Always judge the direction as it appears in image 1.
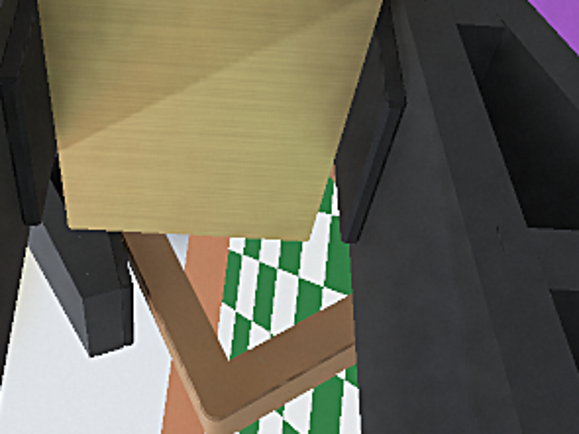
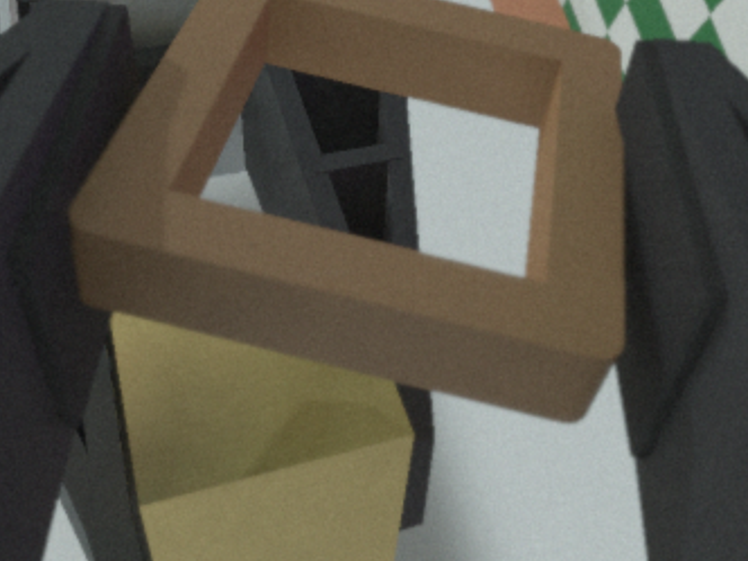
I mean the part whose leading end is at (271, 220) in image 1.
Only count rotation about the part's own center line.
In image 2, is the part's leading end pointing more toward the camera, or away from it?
away
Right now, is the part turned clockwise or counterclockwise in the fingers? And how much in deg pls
counterclockwise, 9 degrees
